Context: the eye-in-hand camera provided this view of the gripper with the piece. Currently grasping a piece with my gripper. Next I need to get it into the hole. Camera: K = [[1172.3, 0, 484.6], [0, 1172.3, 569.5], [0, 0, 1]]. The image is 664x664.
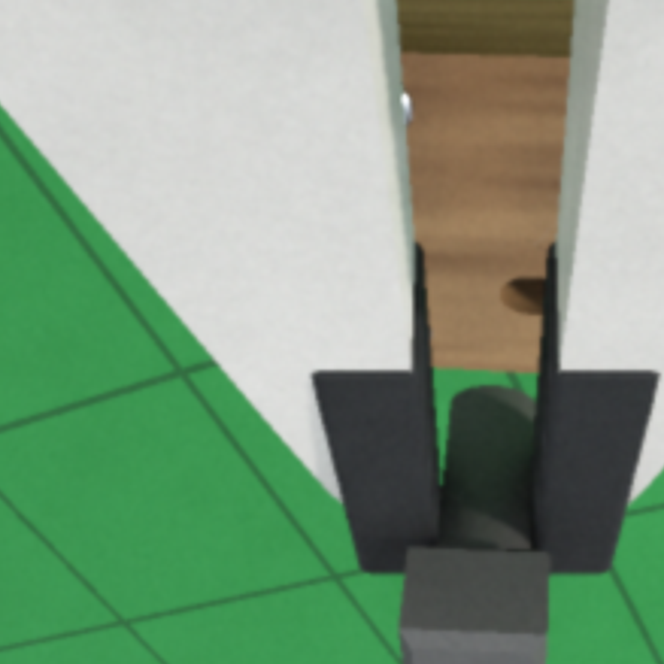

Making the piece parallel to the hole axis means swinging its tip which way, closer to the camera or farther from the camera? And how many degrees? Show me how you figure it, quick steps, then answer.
If it were straight, the piece would be seen about 40° from end-on
It's seen about 46° from end-on
Its rear end leans 46 - 40 = 6° farther from the camera, so its tip points closer to the camera
=> farther, 6 degrees
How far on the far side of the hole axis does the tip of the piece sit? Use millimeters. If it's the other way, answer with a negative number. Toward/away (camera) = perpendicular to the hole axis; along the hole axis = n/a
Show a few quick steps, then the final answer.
Tip at (493, 403), hole at (532, 296)
Gap along the axis ≈ 37.1 mm
Pushed straight in, it lands at (534, 192)
Its miss has a component of 102.5 px closer to the camera
Scale that way ≈ 7.49 px/mm
Offset = 102.5 / 7.49 = 13.7 mm
=> -13.7
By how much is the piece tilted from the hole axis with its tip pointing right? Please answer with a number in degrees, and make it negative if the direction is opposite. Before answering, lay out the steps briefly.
Tip at (493, 403)
20 mm back along its center line: (480, 582)
If it were straight, that would be at (461, 564)
The difference has a component of 21.9 px right
At about 12.41 px/mm, that's 21.9 / 12.41 = 1.8 mm
Its rear end leans asin(1.8 / 20) = 5° that way, so its tip points left
=> -5
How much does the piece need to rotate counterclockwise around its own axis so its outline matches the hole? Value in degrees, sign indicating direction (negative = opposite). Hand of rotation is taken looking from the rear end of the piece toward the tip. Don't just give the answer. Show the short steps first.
Across its tip, its midline runs from (450, 402) to (535, 405)
Matched to the hole, that would run from (450, 403) to (535, 404)
So it's rolled about 2° clockwise
=> 2
